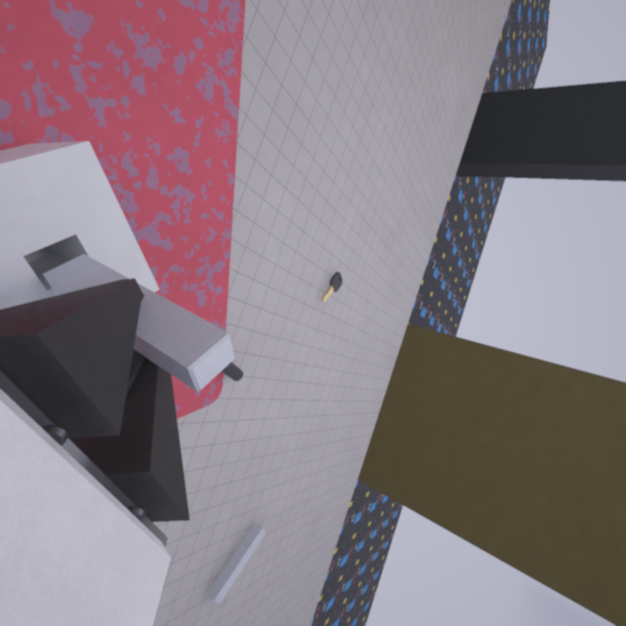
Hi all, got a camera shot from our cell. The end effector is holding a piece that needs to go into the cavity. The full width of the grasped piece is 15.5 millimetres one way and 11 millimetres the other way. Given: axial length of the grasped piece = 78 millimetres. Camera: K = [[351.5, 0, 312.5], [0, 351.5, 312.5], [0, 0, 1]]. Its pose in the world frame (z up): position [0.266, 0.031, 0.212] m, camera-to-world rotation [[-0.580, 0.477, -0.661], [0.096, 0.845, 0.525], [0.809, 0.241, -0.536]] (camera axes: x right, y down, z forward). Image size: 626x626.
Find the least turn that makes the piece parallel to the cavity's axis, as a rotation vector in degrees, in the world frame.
[10, 1, 0]
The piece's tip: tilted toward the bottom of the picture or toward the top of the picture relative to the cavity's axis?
up
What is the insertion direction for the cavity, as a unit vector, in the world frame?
[0.00, 0.00, -1.00]
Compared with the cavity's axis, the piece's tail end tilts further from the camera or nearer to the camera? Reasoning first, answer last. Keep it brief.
If it were straight, the piece would be seen about 23° from end-on
It's seen about 32° from end-on
Its tail end leans 32 - 23 = 9° further from the camera, so its tip points nearer to the camera
Answer: further
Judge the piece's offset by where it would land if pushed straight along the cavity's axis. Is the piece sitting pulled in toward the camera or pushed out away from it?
Pushed out away from the camera, 3.4 mm.
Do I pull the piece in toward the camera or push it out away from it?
Pull it in toward the camera, 3.4 mm.
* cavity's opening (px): [61, 262]
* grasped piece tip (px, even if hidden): [70, 274]
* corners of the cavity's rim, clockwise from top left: [22, 256], [76, 234], [95, 267], [47, 290]
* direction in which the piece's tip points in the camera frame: [-0.83, -0.37, 0.42]
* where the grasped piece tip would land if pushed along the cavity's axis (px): [66, 273]
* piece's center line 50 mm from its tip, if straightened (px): [141, 304]
